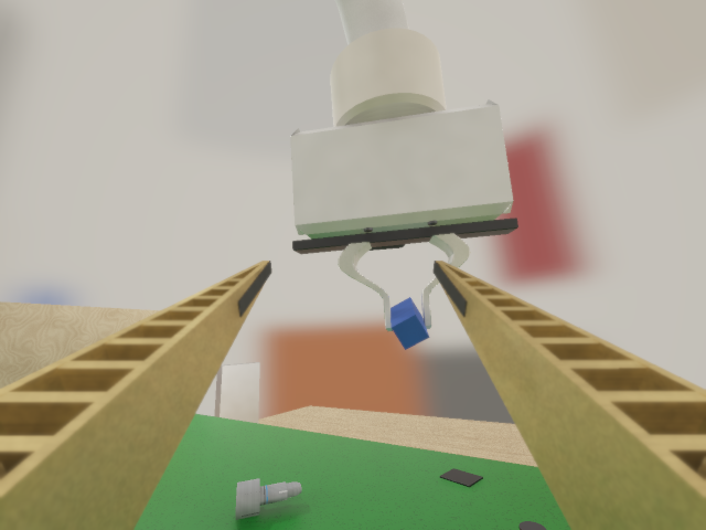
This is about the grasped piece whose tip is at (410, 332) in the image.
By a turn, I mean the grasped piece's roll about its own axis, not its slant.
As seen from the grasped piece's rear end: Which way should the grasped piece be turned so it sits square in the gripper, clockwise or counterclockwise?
counterclockwise
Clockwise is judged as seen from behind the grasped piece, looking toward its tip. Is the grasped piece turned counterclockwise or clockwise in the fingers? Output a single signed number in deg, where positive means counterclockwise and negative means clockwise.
-26
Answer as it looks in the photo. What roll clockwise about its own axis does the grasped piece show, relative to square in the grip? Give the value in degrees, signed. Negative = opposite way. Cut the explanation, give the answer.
-26
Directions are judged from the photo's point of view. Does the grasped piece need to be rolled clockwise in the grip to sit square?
yes
